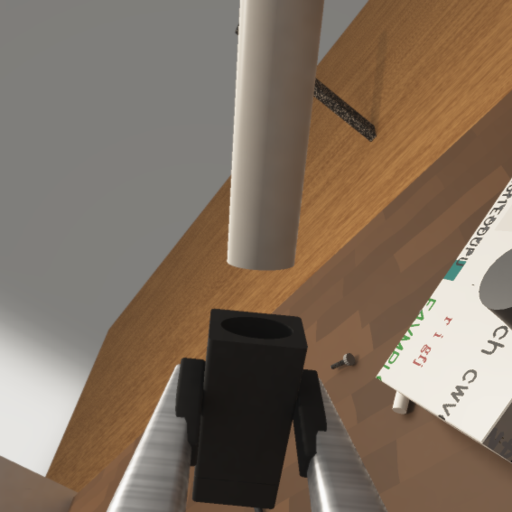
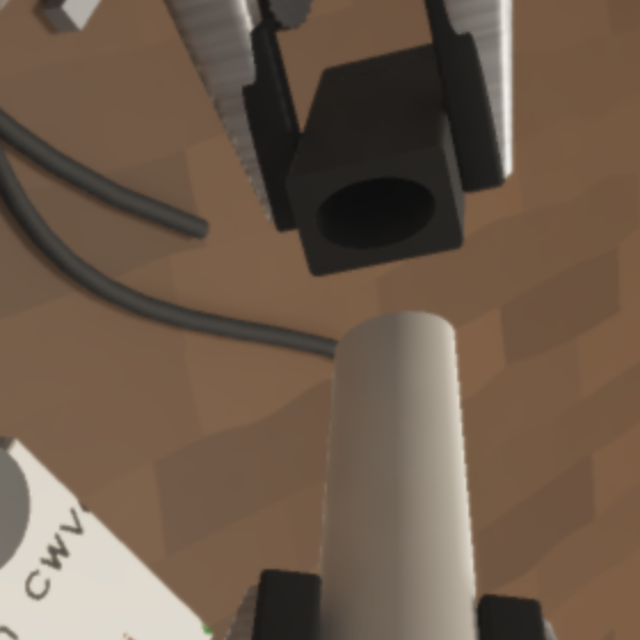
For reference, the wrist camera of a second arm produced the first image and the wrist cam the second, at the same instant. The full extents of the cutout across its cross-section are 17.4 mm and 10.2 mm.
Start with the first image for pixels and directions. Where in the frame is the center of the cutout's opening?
(257, 327)
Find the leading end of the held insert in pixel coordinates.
(260, 262)
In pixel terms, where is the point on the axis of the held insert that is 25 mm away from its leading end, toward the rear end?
(269, 162)
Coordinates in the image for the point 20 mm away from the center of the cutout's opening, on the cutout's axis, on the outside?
(269, 248)
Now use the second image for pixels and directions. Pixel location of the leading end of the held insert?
(393, 345)
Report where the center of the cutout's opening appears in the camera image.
(374, 213)
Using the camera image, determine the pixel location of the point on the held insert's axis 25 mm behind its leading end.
(394, 435)
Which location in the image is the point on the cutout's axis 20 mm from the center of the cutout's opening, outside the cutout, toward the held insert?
(364, 273)
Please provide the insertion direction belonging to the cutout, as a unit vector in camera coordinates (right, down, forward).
[0.13, -0.56, 0.82]
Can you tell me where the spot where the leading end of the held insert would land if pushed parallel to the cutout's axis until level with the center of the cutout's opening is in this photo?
(397, 313)
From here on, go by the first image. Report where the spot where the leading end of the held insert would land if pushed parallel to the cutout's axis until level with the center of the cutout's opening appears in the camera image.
(255, 298)
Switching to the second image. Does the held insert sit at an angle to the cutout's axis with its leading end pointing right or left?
left
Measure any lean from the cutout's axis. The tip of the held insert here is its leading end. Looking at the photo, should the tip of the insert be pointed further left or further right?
It should be pointed further right.
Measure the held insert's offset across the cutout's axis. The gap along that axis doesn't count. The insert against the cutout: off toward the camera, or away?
away
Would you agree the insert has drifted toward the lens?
No
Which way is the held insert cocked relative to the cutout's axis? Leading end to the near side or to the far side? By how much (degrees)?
0.9° to the far side
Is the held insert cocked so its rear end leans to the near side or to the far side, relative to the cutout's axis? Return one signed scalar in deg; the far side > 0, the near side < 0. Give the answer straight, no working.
-0.9
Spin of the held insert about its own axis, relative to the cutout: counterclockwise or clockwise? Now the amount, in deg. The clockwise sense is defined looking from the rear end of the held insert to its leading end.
0.7° counterclockwise
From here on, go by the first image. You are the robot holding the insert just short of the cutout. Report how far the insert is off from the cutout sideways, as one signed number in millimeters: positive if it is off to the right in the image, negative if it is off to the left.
-1.4 mm
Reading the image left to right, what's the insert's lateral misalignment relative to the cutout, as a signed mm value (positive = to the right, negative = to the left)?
-1.4 mm
